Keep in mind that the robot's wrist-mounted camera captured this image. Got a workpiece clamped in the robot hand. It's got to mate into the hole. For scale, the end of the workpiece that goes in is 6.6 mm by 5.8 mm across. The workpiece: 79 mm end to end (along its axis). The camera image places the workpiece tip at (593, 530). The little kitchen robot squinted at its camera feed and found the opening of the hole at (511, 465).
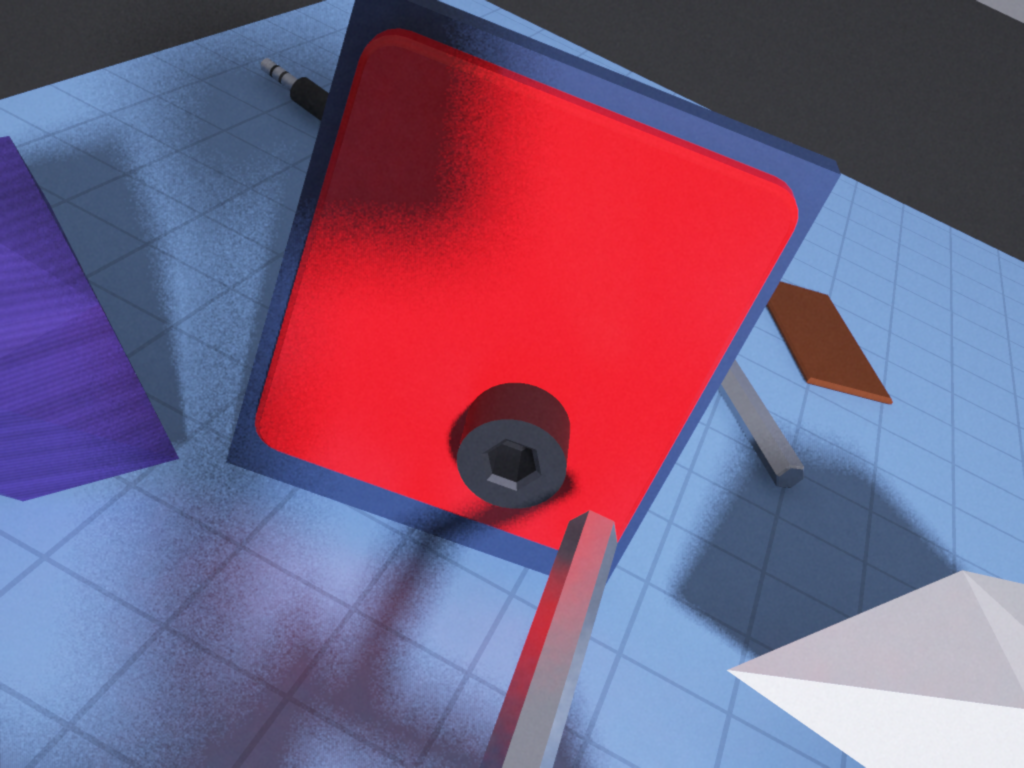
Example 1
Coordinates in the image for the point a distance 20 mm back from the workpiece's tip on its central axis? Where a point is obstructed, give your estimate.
(559, 636)
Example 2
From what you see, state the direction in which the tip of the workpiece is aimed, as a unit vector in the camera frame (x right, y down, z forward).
[0.25, -0.47, 0.85]
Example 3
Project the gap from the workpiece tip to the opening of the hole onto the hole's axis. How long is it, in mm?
9.7 mm
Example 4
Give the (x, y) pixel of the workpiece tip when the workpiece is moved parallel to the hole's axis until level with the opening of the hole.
(596, 483)
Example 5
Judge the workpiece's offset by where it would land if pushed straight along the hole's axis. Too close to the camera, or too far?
Too far.
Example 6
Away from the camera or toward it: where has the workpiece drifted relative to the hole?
Away from it
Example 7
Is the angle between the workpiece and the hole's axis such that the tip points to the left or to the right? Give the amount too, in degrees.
9 deg right
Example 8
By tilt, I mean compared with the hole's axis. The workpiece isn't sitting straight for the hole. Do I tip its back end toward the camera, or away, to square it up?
Away
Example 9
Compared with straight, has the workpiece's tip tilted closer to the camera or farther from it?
Farther from the camera.
